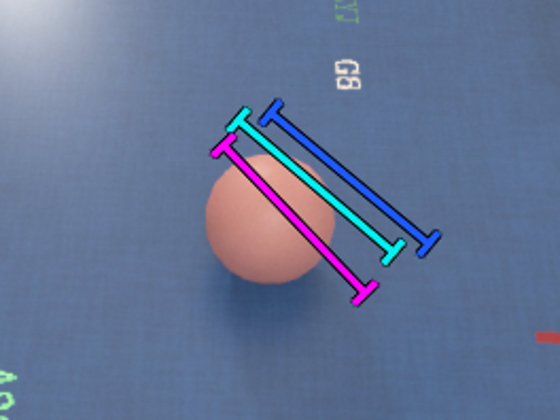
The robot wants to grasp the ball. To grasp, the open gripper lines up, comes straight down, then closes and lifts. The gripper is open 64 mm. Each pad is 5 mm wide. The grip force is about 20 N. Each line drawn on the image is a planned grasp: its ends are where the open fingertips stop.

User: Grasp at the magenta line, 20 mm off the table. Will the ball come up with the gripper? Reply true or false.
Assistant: true
